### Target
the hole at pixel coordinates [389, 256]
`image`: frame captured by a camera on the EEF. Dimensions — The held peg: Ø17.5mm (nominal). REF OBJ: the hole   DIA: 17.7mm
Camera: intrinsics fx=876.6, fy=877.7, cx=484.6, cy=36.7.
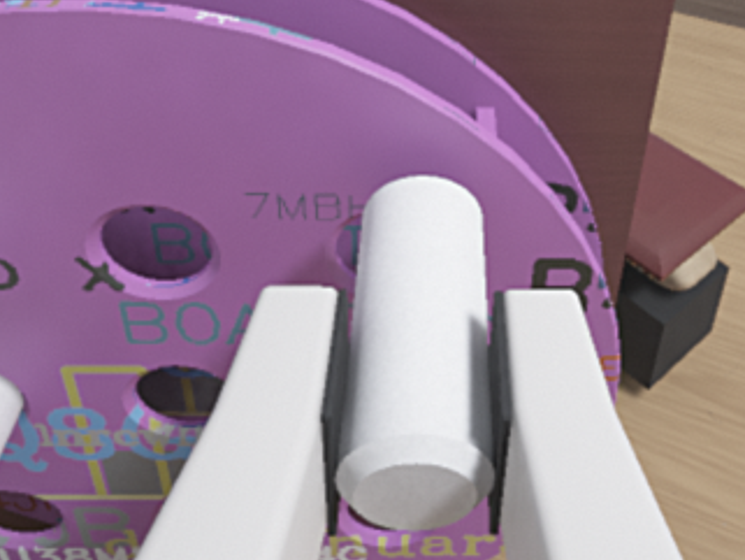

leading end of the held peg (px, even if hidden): (422, 211)
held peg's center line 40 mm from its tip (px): (415, 470)
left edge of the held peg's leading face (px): (377, 209)
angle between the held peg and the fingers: 3°
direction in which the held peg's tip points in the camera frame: [-0.04, -0.55, 0.83]
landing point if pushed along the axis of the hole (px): (423, 191)

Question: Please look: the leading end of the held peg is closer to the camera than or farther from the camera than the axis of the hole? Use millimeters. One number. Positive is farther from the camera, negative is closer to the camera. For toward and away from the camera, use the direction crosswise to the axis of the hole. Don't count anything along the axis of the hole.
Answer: -14.1

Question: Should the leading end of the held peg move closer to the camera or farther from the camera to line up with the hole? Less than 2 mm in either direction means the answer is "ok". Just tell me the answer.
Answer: farther

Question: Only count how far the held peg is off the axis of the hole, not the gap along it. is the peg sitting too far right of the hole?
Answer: yes

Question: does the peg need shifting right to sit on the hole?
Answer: no

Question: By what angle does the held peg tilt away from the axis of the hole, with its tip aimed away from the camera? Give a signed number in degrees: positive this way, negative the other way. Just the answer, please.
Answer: -2
